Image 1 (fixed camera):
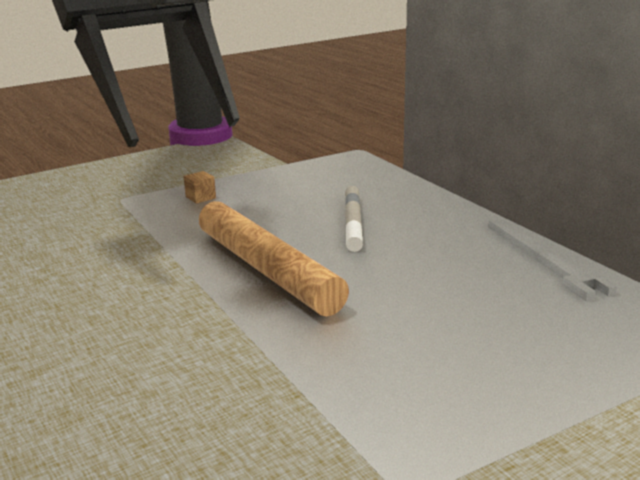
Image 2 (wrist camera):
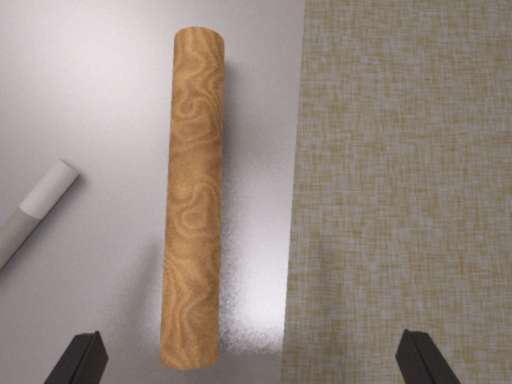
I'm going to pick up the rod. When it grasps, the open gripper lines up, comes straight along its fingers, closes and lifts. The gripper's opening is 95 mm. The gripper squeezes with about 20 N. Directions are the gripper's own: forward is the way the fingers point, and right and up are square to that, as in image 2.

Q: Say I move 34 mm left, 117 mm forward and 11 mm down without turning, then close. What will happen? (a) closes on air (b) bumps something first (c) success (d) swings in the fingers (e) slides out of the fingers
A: c
